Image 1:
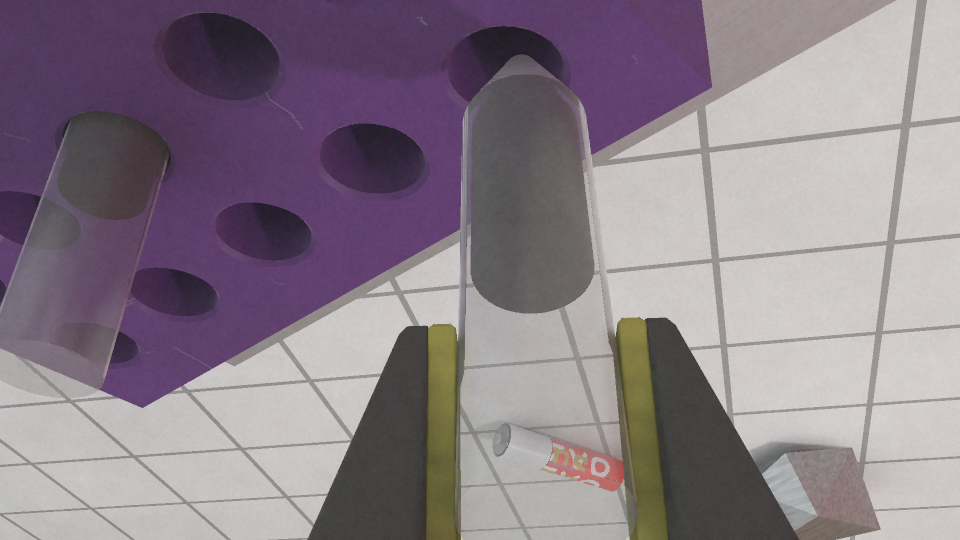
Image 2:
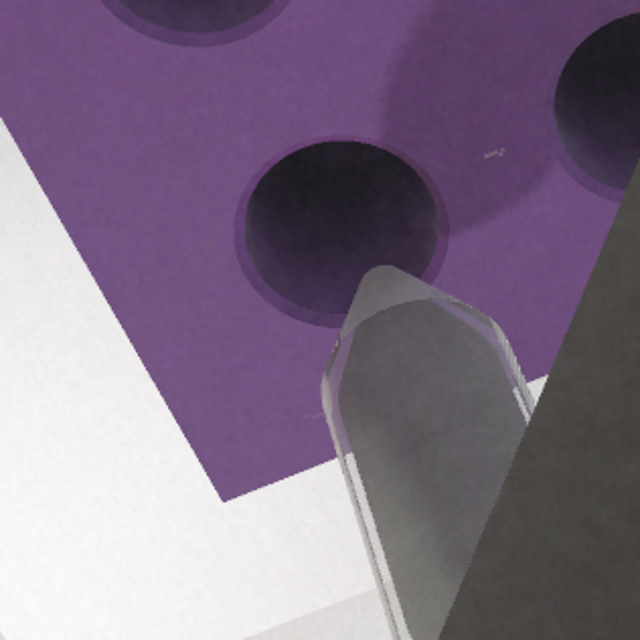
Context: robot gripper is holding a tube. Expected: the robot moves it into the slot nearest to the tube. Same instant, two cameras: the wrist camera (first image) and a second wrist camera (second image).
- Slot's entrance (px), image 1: [505, 75]
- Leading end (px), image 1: [521, 67]
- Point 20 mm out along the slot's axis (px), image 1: [499, 222]
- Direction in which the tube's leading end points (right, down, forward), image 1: [0.00, -0.68, 0.73]
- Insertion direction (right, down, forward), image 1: [0.04, -0.81, 0.58]
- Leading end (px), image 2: [382, 284]
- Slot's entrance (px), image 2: [341, 233]
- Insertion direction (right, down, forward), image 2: [-0.10, -0.46, 0.88]
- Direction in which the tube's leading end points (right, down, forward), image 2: [-0.26, -0.55, 0.80]
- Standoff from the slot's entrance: 2.1 mm
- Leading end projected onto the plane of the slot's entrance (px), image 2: [381, 269]
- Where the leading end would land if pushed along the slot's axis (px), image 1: [521, 52]
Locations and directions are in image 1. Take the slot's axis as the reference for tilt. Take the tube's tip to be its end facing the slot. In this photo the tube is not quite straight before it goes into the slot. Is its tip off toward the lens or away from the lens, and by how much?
Away from the lens, 11°
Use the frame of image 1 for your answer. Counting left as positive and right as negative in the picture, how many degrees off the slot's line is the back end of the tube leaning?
-2°
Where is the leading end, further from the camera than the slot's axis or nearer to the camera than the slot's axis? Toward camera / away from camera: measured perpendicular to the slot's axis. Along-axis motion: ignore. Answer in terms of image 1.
Nearer
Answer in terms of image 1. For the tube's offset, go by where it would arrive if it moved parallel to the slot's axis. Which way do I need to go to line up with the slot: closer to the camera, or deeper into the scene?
Deeper into the scene.
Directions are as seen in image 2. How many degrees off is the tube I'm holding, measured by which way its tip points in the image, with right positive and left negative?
-10°
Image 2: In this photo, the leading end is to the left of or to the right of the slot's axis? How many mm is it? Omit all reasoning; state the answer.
Right, 2.5 mm
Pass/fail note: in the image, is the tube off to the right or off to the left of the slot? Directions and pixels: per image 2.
Off to the right
